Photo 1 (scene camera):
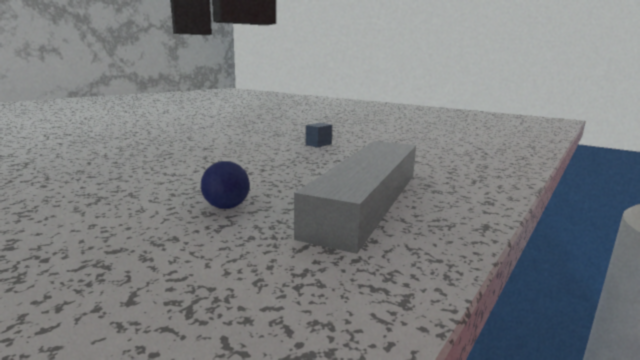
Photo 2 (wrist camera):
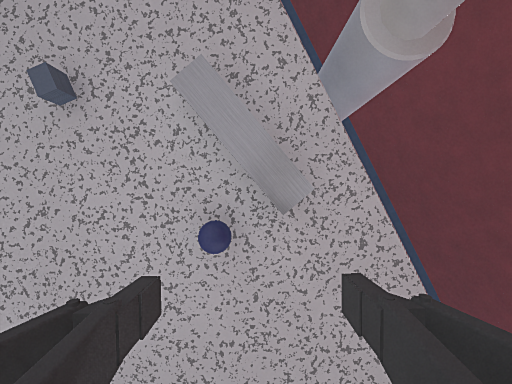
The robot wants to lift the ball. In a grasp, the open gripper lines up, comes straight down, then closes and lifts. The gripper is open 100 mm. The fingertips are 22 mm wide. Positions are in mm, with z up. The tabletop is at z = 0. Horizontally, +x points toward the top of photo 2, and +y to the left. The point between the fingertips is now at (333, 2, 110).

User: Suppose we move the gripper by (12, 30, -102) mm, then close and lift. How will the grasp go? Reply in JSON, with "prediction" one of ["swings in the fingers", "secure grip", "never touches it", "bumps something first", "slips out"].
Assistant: {"prediction": "secure grip"}
